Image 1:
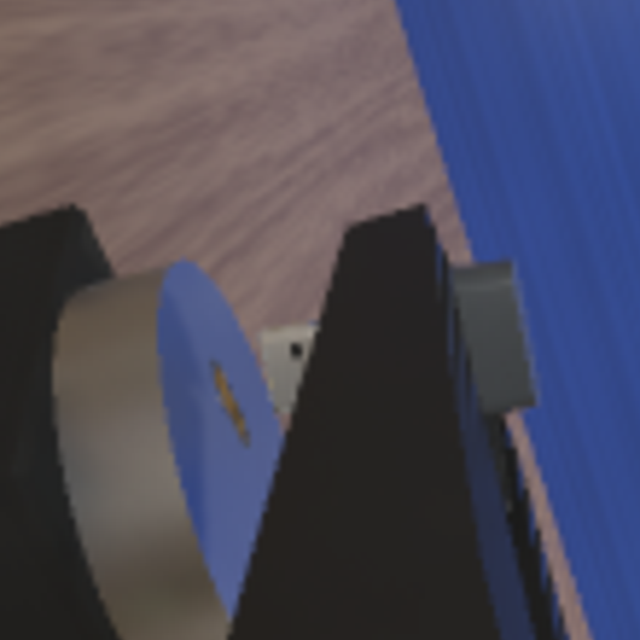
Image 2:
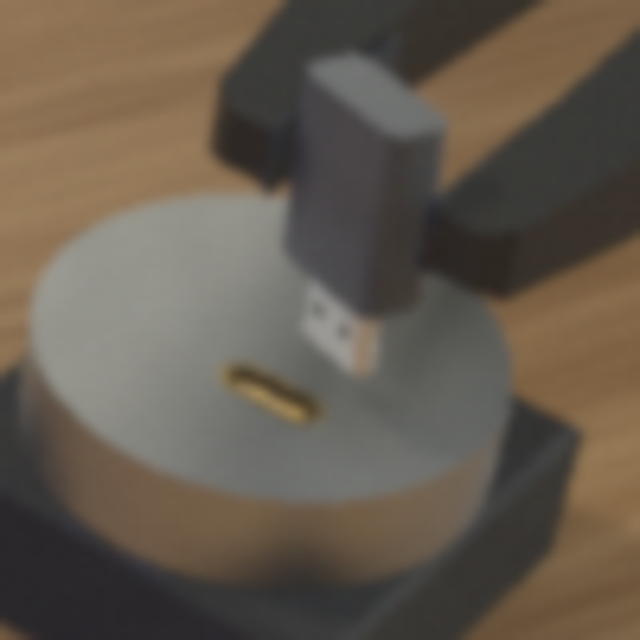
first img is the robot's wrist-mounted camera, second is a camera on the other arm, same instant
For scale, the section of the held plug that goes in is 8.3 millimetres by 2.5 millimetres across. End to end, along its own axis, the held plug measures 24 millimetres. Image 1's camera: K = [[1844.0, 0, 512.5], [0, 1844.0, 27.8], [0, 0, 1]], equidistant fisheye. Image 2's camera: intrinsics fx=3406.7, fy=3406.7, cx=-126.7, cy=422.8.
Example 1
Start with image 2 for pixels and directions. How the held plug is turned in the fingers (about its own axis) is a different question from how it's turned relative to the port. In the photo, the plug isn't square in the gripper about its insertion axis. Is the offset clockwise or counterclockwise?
Clockwise

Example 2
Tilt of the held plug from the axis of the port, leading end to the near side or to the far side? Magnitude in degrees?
near side, 6°

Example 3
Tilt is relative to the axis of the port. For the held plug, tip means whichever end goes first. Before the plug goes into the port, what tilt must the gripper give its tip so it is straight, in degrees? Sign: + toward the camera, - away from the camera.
-6°

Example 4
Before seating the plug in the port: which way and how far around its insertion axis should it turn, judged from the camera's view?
counterclockwise 23°

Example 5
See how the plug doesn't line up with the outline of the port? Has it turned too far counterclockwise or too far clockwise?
clockwise

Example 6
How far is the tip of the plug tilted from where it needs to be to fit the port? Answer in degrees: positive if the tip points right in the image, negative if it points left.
+2°

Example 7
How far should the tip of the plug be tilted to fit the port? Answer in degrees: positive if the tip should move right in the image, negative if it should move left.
-2°

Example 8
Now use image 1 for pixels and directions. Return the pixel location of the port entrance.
(230, 403)

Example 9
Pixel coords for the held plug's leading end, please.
(268, 372)

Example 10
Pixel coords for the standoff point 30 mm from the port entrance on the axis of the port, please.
(532, 320)

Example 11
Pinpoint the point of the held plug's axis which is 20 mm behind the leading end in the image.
(479, 339)

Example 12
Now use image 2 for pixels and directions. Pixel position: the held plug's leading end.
(338, 351)

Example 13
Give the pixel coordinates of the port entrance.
(272, 393)

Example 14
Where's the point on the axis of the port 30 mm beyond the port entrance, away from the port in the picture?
(327, 103)

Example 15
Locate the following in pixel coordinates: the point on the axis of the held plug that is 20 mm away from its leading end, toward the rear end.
(370, 142)

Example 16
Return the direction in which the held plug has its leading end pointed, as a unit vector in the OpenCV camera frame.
[-0.05, 0.83, 0.55]

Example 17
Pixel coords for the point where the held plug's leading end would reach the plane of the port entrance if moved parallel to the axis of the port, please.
(327, 400)

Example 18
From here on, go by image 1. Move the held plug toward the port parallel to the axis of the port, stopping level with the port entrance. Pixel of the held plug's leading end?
(213, 387)
